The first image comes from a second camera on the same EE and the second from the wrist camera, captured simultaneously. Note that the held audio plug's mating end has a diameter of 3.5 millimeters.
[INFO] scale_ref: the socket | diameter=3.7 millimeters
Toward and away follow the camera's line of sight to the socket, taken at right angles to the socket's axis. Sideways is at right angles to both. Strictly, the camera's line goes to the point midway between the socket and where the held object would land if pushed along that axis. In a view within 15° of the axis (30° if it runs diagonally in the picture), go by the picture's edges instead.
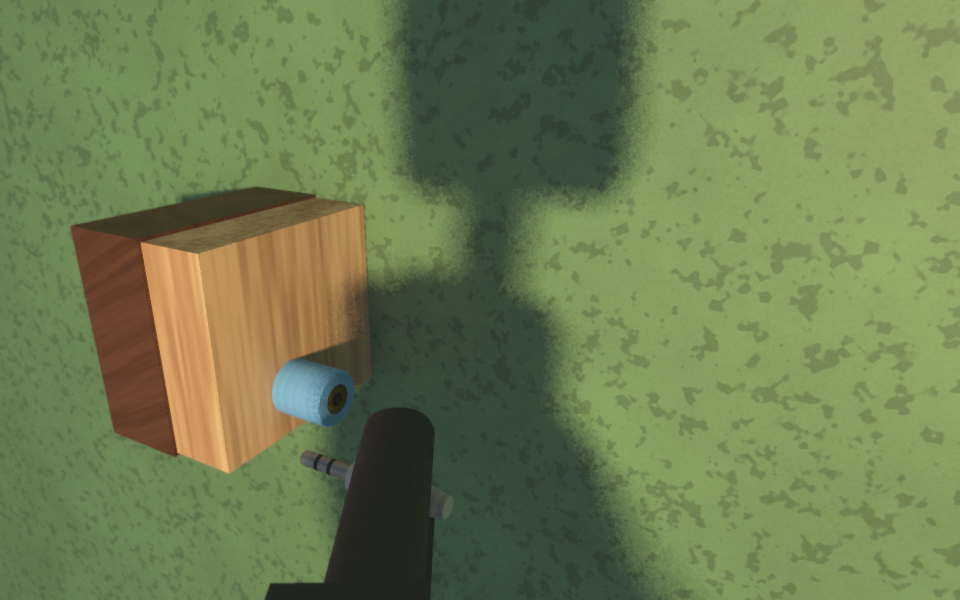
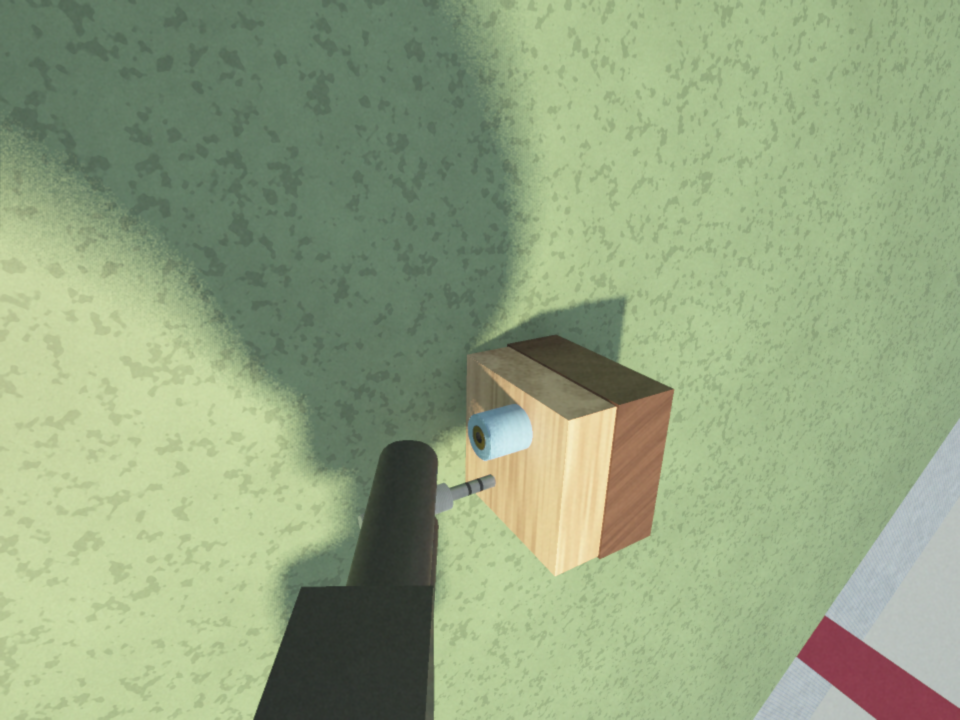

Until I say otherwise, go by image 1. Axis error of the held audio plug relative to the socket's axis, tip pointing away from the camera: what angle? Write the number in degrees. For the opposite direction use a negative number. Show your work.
Tip at (303, 457)
30 mm back along its center line: (419, 497)
If it were straight, that would be at (419, 498)
The difference has a component of 0.3 px closer to the camera
At about 2.16 px/mm, that's 0.3 / 2.16 = 0.1 mm
Its back end leans asin(0.1 / 30) = 0° that way
Final answer: 0
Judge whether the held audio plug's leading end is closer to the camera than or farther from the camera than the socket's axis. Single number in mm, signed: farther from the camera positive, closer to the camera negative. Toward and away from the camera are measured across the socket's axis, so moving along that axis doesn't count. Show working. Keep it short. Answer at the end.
Image 1: tip at (303, 457), socket at (337, 399)
Image 2: tip at (493, 479), socket at (478, 437)
Let g be the gap along the axis, d the offset away from image 1's camera, and s the offset downward in image 1
s ≈ 14.9 mm
In image 1 it looks -2.8 mm out along the axis: 0.82 g + 0.57 d - 0.03 s = -2.8
In image 2 it looks 11.7 mm across the axis (down is positive): -0.96 d - 0.28 s = 11.7
Solving: g = 8.6 mm, d = -16.5 mm
Final answer: -16.5
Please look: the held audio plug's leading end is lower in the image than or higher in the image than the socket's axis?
Lower
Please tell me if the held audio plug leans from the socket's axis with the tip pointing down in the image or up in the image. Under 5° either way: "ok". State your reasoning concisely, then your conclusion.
Tip at (303, 457)
30 mm back along its center line: (419, 497)
If it were straight, that would be at (419, 498)
The difference has a component of 0.9 px up in the image
At about 5.24 px/mm, that's 0.9 / 5.24 = 0.2 mm
Its back end leans asin(0.2 / 30) = 0° that way
Final answer: ok
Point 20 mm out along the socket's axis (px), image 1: (403, 419)
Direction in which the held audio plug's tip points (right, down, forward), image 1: [-0.89, -0.17, 0.42]
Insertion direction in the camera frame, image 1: [-0.89, -0.18, 0.42]
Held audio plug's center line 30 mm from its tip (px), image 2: (387, 516)
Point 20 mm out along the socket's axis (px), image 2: (419, 454)
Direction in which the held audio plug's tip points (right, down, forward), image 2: [0.86, -0.17, 0.48]
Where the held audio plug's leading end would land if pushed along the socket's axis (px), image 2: (520, 470)
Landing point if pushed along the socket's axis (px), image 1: (274, 446)
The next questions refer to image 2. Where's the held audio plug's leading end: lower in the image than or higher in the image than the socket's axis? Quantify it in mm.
Lower, 12.5 mm
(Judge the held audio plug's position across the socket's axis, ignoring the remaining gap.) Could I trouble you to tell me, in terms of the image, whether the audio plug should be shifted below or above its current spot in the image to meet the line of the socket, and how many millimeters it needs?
Above, 12.5 mm
